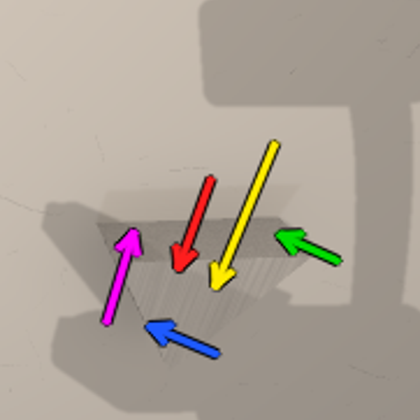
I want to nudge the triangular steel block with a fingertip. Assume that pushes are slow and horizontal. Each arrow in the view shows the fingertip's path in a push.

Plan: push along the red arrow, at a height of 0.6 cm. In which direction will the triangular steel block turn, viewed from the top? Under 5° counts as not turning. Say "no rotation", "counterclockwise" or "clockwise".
no rotation
